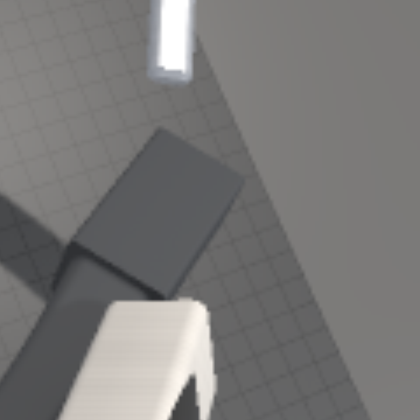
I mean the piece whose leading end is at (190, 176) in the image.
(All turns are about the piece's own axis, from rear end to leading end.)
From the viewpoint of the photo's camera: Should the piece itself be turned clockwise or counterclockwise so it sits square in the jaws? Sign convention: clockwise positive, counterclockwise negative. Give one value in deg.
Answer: -29

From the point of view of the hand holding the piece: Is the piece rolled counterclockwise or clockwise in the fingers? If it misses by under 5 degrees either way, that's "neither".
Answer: Clockwise

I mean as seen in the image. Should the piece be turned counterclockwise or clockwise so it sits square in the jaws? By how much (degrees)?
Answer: 29 degrees counterclockwise

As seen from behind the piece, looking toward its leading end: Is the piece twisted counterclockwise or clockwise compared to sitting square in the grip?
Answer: Clockwise
